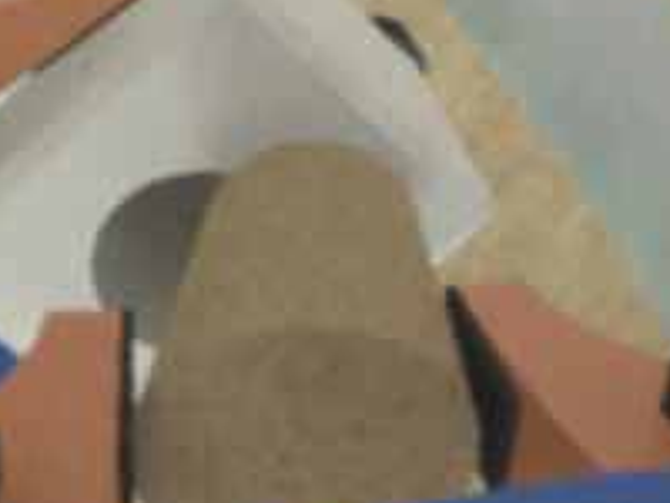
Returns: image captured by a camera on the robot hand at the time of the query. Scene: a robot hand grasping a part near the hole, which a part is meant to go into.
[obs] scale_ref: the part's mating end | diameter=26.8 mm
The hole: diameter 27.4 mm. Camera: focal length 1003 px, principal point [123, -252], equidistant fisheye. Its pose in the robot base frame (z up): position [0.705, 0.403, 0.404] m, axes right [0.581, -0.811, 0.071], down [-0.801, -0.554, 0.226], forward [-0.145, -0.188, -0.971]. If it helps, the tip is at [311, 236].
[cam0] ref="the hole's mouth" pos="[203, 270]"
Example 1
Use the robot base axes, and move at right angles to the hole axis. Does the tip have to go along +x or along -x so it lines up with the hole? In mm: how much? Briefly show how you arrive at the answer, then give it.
Move right ≈ -12.8 mm, along [0.66, -0.74, 0.14]
Move farther from the camera ≈ 5.4 mm, along [-0.75, -0.62, 0.23]
x: -12.8 × 0.66 + 5.4 × -0.75 = -12.5 mm
Answer: -x, 12.5 mm
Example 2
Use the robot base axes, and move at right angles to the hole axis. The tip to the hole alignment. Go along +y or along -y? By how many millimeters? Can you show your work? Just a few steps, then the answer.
Move right ≈ -12.8 mm, along [0.66, -0.74, 0.14]
Move farther from the camera ≈ 5.4 mm, along [-0.75, -0.62, 0.23]
y: -12.8 × -0.74 + 5.4 × -0.62 = 6.1 mm
Answer: +y, 6.1 mm
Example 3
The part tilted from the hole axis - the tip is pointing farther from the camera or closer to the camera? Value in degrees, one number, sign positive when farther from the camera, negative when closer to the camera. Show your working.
If it were straight, the part would be seen about 29° from end-on
It's seen about 28° from end-on
Its rear end leans 29 - 28 = 1° closer to the camera, so its tip points farther from the camera
Answer: 1
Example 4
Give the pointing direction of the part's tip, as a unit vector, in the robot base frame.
[-0.03, -0.33, -0.94]
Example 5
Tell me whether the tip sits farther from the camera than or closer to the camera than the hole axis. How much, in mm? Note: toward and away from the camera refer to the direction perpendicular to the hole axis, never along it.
Closer, 5.4 mm
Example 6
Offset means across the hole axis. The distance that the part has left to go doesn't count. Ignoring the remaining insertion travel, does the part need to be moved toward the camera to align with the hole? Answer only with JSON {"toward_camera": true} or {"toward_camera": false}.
{"toward_camera": false}
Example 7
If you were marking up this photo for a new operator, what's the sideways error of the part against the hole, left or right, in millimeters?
Right, 12.8 mm
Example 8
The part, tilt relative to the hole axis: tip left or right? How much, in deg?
Right, 5°
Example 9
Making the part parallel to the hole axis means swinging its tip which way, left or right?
Left
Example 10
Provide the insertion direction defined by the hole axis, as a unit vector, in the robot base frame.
[-0.08, -0.26, -0.96]
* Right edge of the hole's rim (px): [317, 261]
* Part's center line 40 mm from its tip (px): [301, 457]
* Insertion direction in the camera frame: [0.09, -0.01, 1.00]
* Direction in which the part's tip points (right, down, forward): [0.18, -0.01, 0.98]
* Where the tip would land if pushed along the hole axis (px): [308, 224]
